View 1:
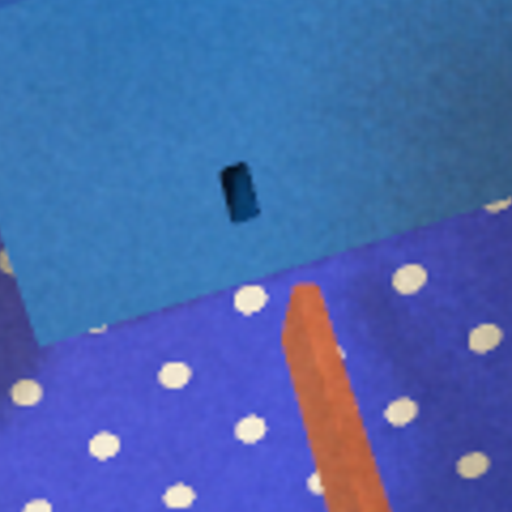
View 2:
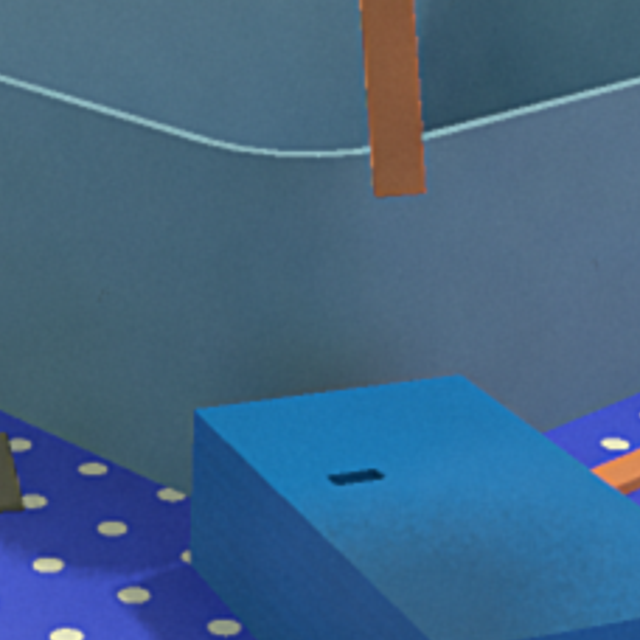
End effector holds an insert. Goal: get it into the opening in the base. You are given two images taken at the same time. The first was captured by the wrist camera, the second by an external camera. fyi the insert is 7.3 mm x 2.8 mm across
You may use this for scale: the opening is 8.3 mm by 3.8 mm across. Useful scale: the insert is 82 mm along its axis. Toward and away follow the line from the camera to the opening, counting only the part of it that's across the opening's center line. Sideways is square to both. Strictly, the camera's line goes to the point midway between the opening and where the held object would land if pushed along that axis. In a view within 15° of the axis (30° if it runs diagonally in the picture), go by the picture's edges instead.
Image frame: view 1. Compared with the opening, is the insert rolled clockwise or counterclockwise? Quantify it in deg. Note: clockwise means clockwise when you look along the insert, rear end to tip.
22 deg clockwise

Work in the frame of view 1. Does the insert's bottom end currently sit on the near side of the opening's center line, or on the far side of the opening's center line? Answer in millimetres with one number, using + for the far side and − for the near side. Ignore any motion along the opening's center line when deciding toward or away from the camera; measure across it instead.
-4

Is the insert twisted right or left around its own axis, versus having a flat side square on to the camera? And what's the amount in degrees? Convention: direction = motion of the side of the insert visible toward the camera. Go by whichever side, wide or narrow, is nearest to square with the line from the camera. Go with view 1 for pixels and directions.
25 deg right

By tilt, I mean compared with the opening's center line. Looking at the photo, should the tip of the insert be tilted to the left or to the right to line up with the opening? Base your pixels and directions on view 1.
To the left.

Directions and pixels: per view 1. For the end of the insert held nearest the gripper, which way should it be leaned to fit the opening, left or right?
right

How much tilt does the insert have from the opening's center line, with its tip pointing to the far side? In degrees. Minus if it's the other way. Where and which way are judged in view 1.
-5

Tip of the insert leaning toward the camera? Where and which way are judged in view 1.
Yes
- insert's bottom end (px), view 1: (299, 311)
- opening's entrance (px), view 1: (239, 193)
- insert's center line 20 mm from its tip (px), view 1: (332, 425)
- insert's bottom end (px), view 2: (399, 193)
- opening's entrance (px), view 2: (356, 477)
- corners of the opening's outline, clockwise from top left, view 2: (324, 475), (376, 468), (387, 478), (335, 486)
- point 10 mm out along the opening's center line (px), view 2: (359, 412)
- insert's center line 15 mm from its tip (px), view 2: (392, 90)
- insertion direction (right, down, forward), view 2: [-0.03, 0.96, 0.28]
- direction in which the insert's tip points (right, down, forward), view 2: [0.09, 0.96, 0.27]
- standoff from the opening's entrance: 43 mm
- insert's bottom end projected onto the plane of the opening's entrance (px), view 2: (384, 473)
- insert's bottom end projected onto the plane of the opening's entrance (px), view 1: (232, 162)
